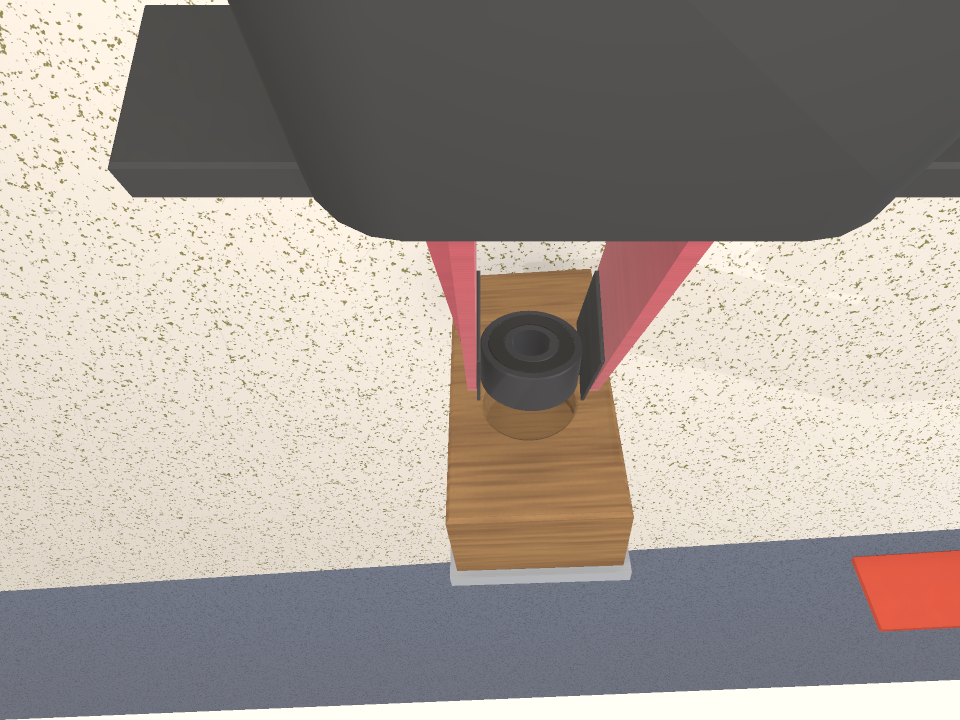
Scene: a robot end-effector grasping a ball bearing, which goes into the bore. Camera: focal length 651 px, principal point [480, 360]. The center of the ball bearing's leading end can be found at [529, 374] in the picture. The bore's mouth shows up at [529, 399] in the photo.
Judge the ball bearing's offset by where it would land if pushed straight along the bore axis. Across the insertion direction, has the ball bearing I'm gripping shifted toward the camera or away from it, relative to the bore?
It has shifted toward the camera.
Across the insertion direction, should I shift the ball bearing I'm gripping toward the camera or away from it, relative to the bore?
I should shift it away from the camera.
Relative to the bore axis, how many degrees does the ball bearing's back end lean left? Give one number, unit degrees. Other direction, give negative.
-4
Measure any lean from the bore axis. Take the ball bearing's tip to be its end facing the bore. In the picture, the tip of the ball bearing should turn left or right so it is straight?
right
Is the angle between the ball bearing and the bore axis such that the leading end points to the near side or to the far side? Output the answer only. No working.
near side
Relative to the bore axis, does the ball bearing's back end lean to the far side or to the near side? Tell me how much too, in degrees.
far side, 5°
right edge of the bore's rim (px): [575, 398]
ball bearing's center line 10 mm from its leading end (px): [531, 342]
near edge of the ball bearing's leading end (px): [530, 411]
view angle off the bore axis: 37°
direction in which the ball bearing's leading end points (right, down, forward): [0.00, 0.72, 0.69]
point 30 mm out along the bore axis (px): [526, 315]
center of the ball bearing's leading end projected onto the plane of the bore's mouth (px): [529, 406]
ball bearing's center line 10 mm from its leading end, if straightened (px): [528, 345]
